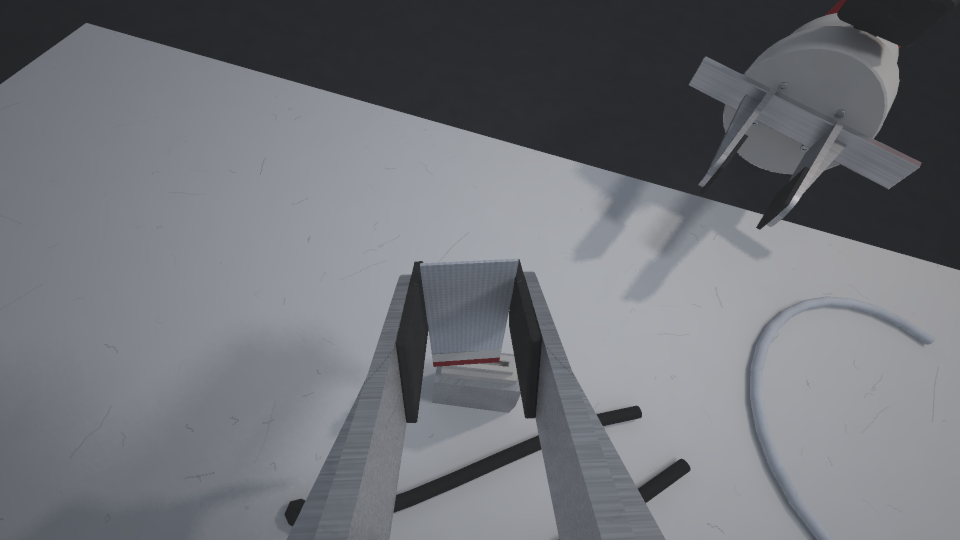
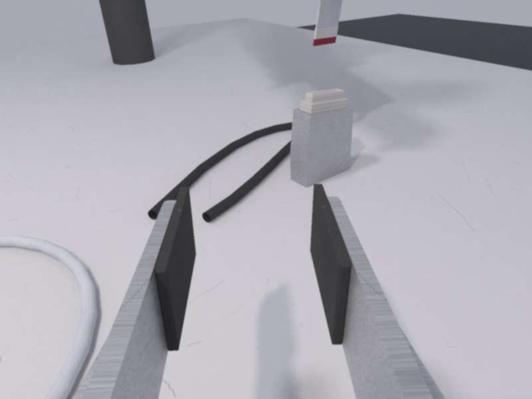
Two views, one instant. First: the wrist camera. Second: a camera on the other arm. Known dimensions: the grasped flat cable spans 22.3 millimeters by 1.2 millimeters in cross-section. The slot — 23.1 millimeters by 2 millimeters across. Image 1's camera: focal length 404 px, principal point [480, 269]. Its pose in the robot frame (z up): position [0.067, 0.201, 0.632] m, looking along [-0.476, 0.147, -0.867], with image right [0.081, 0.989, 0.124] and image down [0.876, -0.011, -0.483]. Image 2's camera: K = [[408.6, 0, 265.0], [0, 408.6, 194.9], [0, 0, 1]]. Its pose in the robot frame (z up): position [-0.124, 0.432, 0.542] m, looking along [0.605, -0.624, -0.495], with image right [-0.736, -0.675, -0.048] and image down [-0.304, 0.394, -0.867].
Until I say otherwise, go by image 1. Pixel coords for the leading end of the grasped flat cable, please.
[466, 362]

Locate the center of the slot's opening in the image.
[480, 361]

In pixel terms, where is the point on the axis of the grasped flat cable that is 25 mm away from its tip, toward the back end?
[467, 328]

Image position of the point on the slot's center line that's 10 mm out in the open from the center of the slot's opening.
[480, 353]

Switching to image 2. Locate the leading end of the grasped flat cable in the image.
[324, 44]

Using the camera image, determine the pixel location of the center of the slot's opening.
[325, 91]

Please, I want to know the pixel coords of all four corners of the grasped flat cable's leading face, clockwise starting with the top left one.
[312, 45], [333, 42], [335, 43], [314, 46]

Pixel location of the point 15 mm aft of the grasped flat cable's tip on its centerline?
[328, 17]

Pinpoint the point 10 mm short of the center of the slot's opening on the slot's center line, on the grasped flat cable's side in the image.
[327, 74]

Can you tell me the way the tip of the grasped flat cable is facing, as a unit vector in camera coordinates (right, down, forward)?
[-0.09, 0.85, 0.52]

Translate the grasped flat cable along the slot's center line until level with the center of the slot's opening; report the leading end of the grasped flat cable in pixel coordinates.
[320, 88]

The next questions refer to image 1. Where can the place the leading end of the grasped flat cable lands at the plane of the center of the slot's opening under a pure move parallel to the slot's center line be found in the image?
[467, 382]

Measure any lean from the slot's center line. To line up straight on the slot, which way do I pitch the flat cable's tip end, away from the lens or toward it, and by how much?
Away from the lens, 6°

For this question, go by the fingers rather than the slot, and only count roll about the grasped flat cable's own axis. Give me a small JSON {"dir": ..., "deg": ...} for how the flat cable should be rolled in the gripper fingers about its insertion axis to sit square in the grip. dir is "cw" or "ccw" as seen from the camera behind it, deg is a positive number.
{"dir": "cw", "deg": 3}

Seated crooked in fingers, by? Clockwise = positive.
-3°

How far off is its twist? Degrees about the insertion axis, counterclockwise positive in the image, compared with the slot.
+11

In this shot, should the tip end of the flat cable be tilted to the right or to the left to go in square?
It should be tilted to the right.

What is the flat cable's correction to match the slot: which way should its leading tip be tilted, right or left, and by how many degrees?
Right, 2 degrees

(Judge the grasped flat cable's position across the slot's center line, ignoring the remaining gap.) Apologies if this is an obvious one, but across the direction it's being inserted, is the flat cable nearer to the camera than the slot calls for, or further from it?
nearer

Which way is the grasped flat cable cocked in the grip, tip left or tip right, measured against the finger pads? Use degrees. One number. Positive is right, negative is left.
-2

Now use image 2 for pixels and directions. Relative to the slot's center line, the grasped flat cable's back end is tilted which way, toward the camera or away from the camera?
toward
